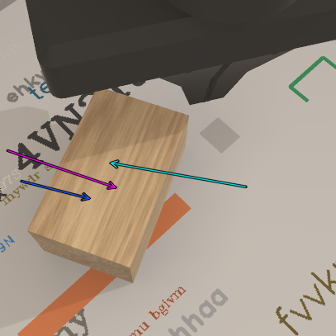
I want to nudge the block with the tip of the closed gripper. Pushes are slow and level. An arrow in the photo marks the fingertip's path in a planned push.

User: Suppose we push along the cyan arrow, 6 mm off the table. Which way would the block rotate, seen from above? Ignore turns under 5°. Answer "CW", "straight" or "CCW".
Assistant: CCW
